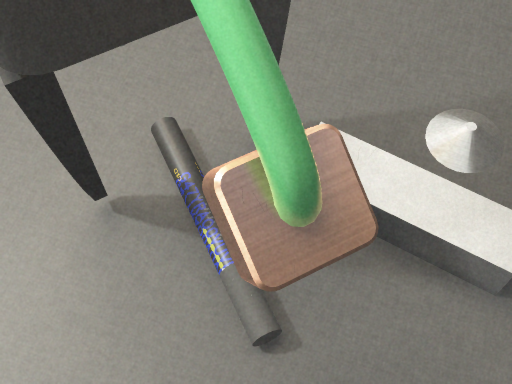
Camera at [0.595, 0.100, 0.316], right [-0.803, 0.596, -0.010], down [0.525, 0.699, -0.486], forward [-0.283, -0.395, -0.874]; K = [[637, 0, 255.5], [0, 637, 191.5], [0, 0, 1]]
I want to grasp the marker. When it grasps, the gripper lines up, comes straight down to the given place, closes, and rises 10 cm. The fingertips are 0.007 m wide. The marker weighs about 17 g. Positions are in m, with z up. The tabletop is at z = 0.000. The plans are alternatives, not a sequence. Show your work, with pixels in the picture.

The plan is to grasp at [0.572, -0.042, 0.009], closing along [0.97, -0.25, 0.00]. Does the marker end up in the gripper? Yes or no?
Open fingertips: [50, 295] and [214, 234]
Their height above the table: 0.009 m
Way in: a finger hits the marker at [213, 223].
Answer: No

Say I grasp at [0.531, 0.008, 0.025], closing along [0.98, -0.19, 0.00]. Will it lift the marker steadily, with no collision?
Open fingertips: [169, 319] and [335, 244]
Their height above the table: 0.025 m
Way in: clear.
Between the pads: nothing. They close 0.009 m short of it.
Answer: No

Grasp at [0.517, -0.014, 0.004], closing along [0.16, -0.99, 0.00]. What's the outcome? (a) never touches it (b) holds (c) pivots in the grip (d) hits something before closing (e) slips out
Open fingertips: [193, 198] and [313, 304]
Their height above the table: 0.004 m
Way in: a finger hits the marker at [194, 185].
Answer: d
